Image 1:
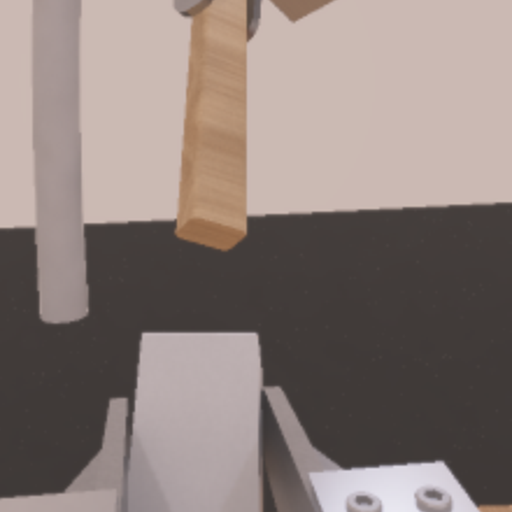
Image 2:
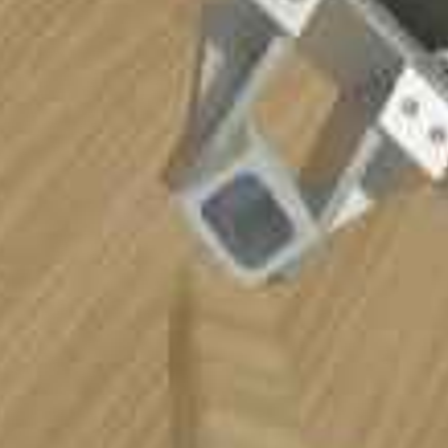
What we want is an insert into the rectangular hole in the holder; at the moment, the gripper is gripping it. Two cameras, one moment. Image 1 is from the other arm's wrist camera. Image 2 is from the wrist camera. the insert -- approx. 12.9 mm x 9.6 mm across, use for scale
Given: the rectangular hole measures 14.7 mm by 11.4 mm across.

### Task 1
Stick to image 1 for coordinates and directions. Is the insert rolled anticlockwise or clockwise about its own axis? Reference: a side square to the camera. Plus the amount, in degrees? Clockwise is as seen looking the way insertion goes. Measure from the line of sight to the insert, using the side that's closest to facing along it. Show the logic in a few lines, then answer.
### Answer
Across its tip, its midline runs from (182, 226) to (238, 242)
Square to the camera, that would run from (179, 232) to (242, 235)
So it's rolled about 26° anticlockwise
Answer: 26° anticlockwise

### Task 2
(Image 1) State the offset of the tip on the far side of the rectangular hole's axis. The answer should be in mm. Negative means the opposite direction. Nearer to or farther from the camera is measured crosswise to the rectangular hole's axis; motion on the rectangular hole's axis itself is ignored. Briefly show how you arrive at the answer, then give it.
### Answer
Image 1: tip at (210, 234), rectangular hole at (204, 350)
Image 2: tip at (218, 307), rectangular hole at (248, 222)
Let g be the gap along the axis, d the offset away from image 1's camera, and s the offset to the right in image 1
s ≈ 0.4 mm
In image 1 it looks 22.5 mm out along the axis: 0.94 g - 0.35 d = 22.5
In image 2 it looks -7.3 mm across the axis (right is positive): -0.88 d - 0.48 s = -7.3
Solving: g = 26.9 mm, d = 8.1 mm
Answer: 8.1

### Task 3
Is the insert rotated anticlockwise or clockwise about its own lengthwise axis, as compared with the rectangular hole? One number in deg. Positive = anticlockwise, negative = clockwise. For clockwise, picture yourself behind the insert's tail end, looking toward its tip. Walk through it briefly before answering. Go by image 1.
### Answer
Across its tip, its midline runs from (182, 226) to (238, 242)
Matched to the rectangular hole, that would run from (180, 234) to (242, 233)
So it's rolled about 33° anticlockwise
Answer: 33

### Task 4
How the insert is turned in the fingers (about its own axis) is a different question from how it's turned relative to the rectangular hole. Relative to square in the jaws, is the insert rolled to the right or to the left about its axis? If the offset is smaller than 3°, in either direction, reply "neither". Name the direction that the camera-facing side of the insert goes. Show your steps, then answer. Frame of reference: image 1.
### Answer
Across its tip, its midline runs from (182, 226) to (238, 242)
Square in the fingers, that would run from (190, 221) to (230, 246)
So it's rolled about 22° to the left
Answer: Left
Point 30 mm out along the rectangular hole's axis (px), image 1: (210, 200)
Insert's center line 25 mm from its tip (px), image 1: (214, 136)
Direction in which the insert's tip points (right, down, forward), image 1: [-0.05, 0.76, -0.65]
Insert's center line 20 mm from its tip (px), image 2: (225, 359)
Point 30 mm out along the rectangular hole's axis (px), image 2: (262, 278)
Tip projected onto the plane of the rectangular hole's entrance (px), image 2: (211, 253)
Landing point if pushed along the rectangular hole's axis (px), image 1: (205, 366)
